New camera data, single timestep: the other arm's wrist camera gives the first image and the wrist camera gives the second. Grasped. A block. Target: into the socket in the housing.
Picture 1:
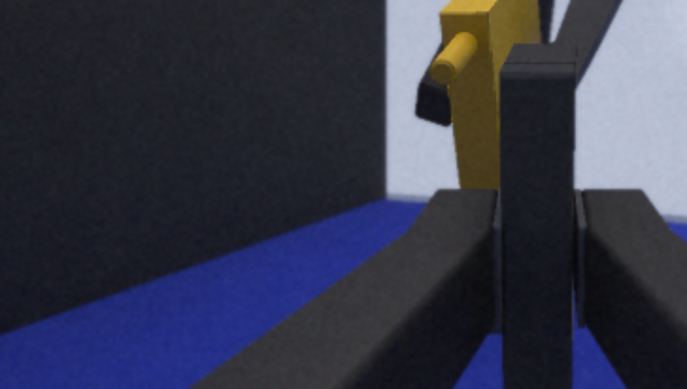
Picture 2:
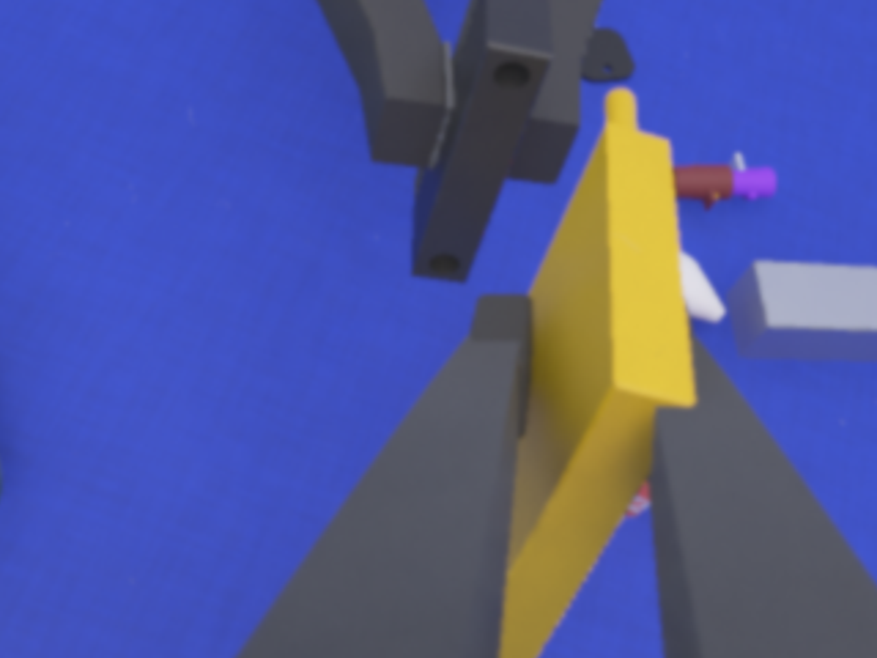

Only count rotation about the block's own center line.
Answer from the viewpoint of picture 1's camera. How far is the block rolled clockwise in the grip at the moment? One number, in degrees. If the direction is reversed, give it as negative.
-20

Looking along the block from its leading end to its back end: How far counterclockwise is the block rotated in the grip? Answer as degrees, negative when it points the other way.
+20

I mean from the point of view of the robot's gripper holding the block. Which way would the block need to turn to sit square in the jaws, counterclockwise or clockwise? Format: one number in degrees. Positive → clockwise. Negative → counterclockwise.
-20

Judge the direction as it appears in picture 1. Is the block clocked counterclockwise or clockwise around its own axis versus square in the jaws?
counterclockwise
